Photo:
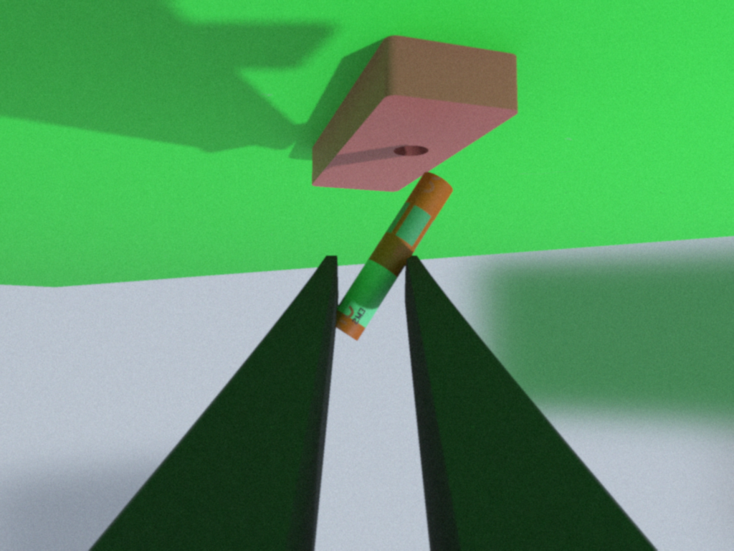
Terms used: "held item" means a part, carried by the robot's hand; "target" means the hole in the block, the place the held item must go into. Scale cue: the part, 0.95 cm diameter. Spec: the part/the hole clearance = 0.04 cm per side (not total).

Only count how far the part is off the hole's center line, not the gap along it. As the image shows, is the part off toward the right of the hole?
Yes

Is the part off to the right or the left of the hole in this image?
The right

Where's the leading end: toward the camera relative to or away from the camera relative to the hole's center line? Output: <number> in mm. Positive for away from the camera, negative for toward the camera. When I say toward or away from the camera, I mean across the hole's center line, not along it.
-8.9

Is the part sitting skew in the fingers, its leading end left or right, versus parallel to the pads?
right

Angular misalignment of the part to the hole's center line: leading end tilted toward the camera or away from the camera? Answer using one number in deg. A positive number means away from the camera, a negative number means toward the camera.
6.6
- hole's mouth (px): (410, 150)
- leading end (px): (438, 182)
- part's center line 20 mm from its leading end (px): (399, 242)
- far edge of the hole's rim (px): (411, 156)
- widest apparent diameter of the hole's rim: 35 px
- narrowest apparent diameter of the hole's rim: 11 px
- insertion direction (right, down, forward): [0.00, -1.00, 0.08]
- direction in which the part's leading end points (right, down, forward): [0.54, -0.84, 0.11]
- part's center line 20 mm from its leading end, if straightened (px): (438, 254)
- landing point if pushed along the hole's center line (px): (437, 140)
